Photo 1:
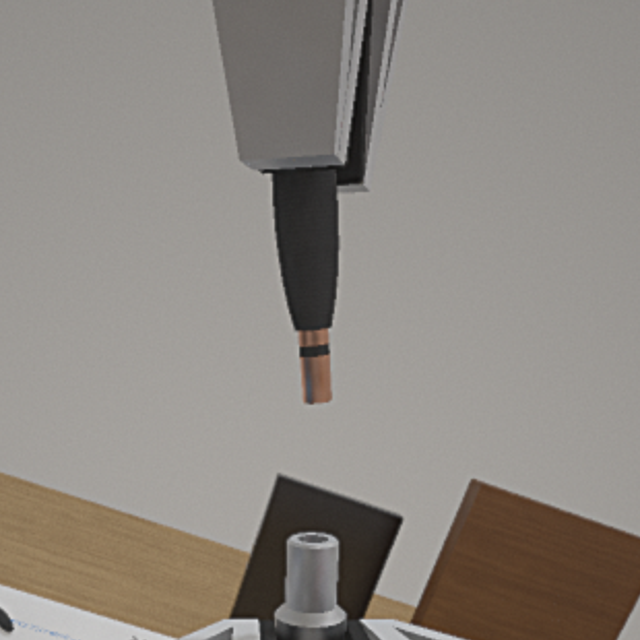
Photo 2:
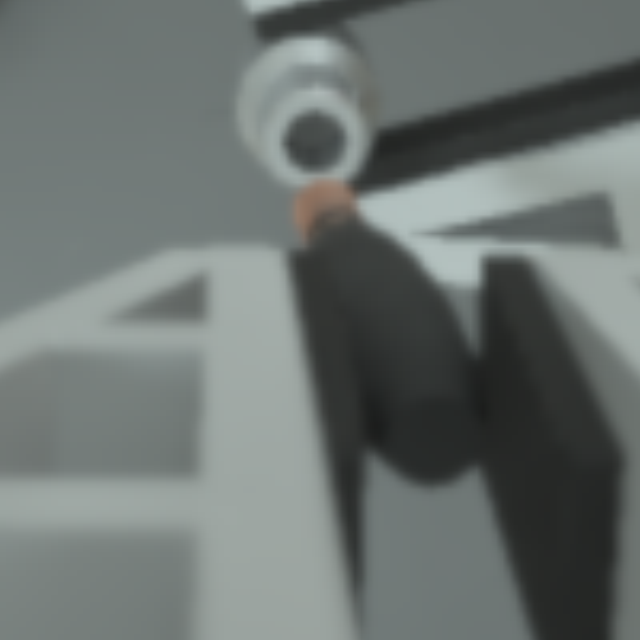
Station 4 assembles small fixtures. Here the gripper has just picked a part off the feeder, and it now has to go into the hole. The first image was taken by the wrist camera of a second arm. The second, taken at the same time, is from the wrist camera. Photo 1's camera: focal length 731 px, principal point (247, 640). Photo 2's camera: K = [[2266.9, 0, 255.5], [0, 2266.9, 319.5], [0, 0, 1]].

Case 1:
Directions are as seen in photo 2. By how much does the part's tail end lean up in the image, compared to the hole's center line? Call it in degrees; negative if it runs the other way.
-5
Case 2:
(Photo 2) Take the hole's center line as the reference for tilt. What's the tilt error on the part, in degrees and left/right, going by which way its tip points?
6° left
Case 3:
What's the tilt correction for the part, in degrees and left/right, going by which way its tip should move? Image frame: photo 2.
6° right
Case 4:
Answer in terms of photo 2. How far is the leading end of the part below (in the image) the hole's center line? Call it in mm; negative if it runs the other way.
+0.1
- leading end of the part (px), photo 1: (317, 401)
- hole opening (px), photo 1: (313, 538)
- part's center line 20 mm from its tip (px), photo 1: (306, 219)
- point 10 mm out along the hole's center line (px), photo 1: (315, 463)
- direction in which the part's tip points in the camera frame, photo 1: [0.11, 0.88, 0.46]
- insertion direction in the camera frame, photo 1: [0.00, 0.92, 0.39]
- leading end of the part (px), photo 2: (324, 208)
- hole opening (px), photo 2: (315, 142)
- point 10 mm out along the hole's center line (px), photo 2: (321, 176)
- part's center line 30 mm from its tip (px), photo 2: (422, 417)
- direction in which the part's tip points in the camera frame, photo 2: [-0.12, -0.36, 0.93]
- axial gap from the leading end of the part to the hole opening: 17.7 mm
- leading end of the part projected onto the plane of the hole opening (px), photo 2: (312, 143)
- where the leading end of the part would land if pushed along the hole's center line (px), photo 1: (312, 538)
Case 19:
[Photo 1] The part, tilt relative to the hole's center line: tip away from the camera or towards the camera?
away
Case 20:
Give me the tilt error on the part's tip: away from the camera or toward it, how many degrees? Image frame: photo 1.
Away from the camera, 5°
